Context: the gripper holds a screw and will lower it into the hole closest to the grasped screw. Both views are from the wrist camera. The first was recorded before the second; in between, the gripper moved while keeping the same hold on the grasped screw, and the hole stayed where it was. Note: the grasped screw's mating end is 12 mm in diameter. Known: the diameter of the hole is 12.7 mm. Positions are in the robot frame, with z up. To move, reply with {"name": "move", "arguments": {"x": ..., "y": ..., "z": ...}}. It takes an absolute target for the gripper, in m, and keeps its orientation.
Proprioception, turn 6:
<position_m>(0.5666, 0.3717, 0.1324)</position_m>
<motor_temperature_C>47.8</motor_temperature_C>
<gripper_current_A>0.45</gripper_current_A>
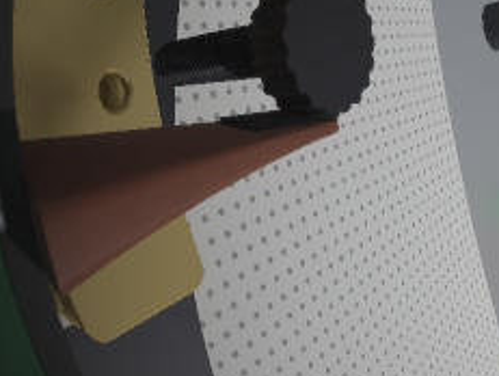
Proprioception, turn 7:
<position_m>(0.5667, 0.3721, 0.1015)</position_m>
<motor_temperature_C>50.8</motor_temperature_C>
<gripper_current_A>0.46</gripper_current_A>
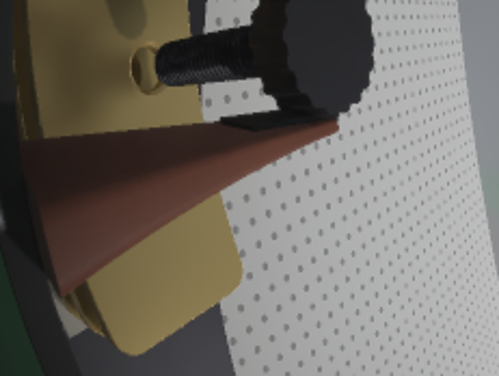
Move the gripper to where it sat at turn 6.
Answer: {"name": "move", "arguments": {"x": 0.5666, "y": 0.3717, "z": 0.1324}}
